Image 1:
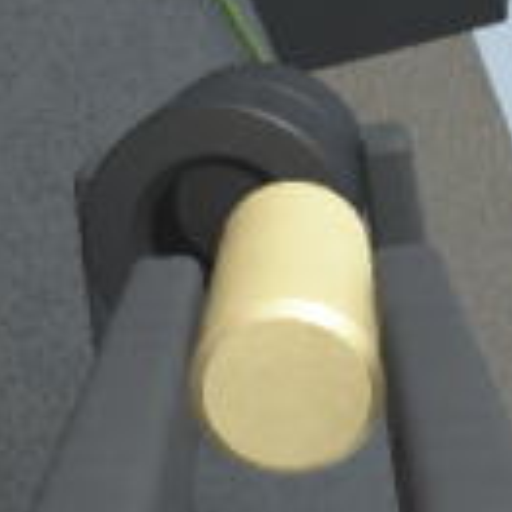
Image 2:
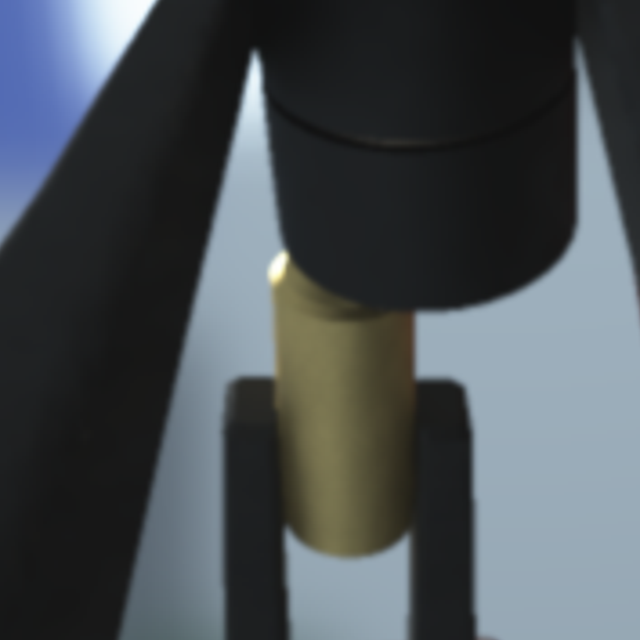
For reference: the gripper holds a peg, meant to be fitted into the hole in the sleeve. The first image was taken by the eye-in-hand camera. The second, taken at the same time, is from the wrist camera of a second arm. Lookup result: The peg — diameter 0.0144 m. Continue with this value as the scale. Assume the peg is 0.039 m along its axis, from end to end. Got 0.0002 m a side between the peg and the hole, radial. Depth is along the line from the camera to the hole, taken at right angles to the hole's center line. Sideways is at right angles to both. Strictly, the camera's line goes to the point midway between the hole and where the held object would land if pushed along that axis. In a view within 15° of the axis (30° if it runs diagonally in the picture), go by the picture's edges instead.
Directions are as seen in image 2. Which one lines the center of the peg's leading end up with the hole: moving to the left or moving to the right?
Right
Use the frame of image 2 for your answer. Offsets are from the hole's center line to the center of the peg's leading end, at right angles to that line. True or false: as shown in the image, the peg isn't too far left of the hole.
False
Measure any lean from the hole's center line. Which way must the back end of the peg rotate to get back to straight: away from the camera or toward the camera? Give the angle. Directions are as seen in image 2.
Away from the camera, 3°
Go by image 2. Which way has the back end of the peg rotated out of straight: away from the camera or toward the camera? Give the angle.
Toward the camera, 3°
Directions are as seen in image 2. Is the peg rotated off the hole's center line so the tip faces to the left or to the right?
Right
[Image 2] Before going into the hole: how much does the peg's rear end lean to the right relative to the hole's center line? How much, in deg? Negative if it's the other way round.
-4
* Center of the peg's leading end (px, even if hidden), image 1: [294, 248]
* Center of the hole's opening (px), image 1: [216, 238]
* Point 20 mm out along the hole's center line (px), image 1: [184, 288]
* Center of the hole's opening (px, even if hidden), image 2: [428, 220]
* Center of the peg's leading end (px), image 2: [343, 269]
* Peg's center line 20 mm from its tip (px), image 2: [346, 409]
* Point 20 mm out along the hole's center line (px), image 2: [438, 361]
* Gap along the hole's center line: 5.9 mm
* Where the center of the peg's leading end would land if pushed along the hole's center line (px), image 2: [338, 225]
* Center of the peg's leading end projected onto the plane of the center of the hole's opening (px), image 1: [299, 235]
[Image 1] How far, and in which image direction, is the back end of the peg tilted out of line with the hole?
5° to the right
